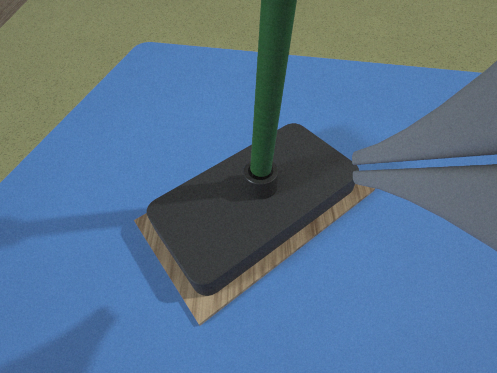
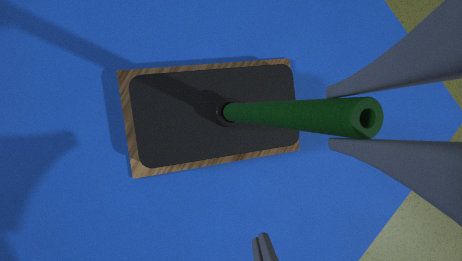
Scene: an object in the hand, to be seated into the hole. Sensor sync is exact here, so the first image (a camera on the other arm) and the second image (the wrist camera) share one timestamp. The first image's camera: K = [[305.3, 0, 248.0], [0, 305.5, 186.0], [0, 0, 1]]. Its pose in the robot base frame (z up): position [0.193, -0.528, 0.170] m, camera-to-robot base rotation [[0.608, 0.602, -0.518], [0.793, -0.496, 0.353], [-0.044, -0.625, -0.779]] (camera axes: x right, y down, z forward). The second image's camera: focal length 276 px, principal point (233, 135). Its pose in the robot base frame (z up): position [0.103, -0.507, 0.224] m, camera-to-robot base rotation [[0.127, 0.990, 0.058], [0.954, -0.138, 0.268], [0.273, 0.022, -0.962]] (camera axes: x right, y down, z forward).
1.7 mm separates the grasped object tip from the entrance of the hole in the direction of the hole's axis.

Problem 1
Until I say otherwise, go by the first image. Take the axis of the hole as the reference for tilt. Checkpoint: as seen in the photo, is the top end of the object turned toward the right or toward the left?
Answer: right
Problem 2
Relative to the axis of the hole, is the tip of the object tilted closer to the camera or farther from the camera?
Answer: Farther
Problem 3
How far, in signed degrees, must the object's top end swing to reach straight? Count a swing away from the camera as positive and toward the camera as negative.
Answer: +2°
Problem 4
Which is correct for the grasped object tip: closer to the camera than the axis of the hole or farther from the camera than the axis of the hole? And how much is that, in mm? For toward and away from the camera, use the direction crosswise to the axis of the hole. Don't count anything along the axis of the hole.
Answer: 0 mm
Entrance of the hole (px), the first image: (260, 170)
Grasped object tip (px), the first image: (260, 168)
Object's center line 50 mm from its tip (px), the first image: (268, 97)
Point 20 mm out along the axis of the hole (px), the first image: (260, 145)
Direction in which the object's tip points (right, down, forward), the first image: [-0.04, 0.60, 0.80]
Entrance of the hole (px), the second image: (231, 112)
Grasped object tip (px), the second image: (231, 112)
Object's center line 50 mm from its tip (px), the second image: (261, 113)
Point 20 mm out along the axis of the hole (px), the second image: (239, 110)
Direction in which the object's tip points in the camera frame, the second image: [-0.32, -0.09, 0.94]
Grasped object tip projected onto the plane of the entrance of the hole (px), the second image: (231, 112)
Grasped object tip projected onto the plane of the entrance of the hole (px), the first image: (260, 170)
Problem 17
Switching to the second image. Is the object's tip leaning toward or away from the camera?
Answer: It's leaning toward the camera.
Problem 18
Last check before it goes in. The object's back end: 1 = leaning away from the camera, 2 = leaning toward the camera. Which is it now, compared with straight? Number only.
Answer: 1
